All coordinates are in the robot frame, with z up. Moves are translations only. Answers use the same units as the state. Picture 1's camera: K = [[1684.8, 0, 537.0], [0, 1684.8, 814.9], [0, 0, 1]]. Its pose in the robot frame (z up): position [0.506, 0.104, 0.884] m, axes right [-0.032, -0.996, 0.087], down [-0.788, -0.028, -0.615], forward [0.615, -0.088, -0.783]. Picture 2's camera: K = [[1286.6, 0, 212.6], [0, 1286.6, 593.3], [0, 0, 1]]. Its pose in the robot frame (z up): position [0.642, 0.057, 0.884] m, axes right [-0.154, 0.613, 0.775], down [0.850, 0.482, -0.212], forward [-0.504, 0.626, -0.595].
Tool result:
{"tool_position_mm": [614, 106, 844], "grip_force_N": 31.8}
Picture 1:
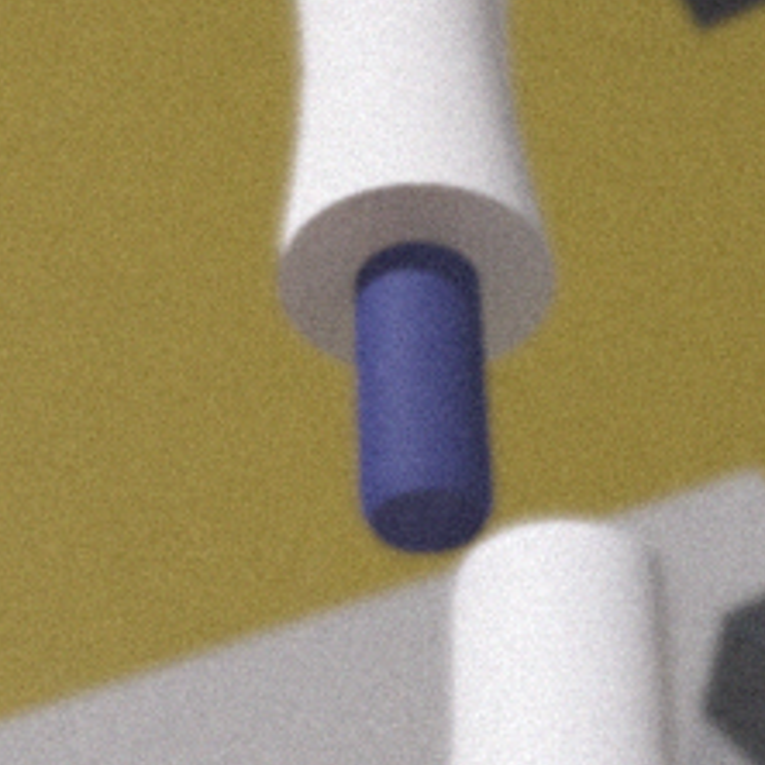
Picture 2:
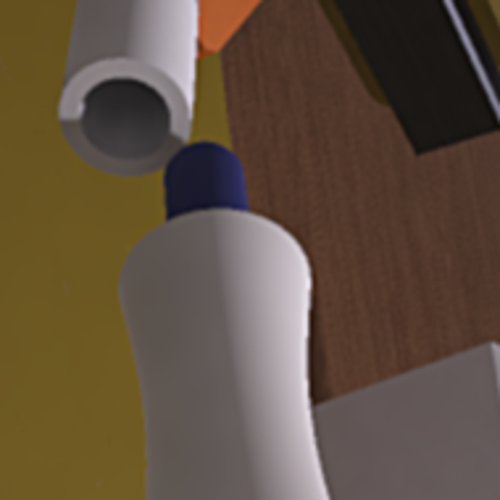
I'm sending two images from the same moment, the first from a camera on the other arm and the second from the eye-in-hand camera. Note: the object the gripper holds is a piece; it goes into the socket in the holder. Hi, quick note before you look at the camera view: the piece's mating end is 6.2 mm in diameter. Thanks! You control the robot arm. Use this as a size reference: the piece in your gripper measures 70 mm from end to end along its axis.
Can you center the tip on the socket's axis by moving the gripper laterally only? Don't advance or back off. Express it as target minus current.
[0, -6, -3]
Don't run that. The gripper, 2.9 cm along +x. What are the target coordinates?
[643, 106, 844]
